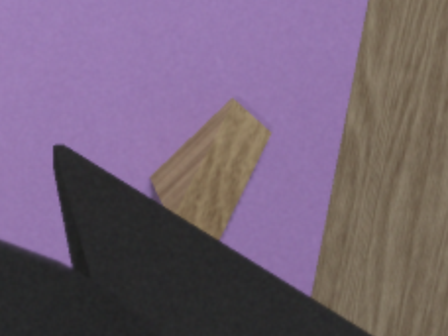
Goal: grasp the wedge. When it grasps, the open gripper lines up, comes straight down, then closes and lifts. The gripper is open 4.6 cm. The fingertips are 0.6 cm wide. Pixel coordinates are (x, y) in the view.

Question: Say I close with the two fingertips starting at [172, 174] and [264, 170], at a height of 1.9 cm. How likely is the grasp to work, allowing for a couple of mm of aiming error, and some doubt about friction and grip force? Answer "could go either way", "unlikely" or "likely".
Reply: unlikely
